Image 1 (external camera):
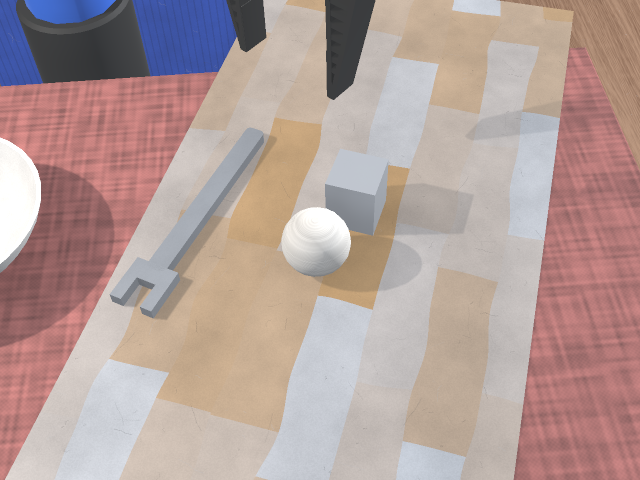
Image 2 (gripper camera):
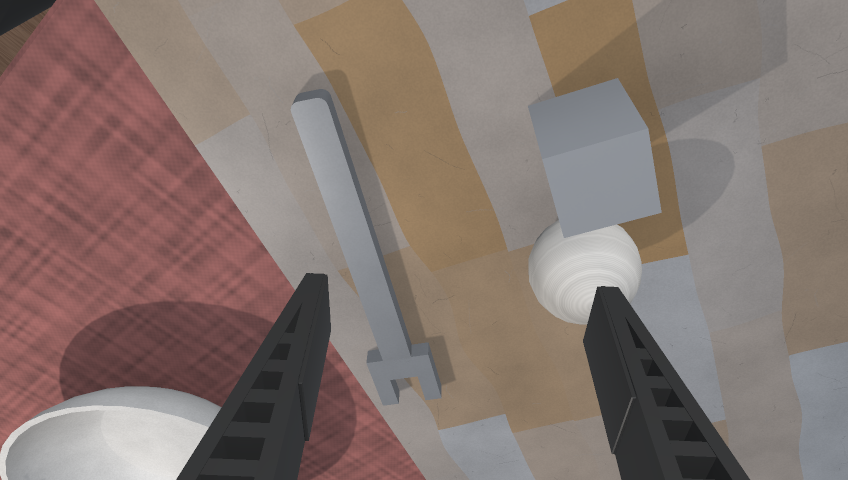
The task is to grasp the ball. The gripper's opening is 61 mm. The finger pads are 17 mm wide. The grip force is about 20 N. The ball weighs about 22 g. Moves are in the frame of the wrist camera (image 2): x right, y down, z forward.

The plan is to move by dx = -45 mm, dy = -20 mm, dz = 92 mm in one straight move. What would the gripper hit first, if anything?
Nothing

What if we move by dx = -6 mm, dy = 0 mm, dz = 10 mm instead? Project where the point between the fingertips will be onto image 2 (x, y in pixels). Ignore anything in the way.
[431, 305]

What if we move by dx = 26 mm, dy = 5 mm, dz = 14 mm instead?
[558, 322]

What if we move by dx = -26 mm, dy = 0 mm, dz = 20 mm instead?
[357, 300]

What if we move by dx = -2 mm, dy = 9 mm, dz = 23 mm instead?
[446, 333]

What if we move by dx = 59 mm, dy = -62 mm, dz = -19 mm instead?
[753, 15]

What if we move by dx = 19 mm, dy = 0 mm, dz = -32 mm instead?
[572, 327]
